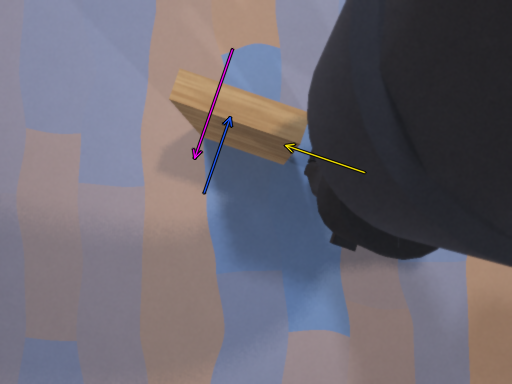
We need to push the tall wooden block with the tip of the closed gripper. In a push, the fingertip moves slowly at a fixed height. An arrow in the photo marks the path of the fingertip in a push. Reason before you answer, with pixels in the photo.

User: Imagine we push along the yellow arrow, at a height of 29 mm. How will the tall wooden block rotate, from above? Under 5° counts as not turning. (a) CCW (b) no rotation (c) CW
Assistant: Center of mass: [243, 127]
Path: [364, 172] to [285, 145]
Looking along the push, its line passes 2 mm right of the center of mass.
That leaves almost no lever to turn it.
Answer: b
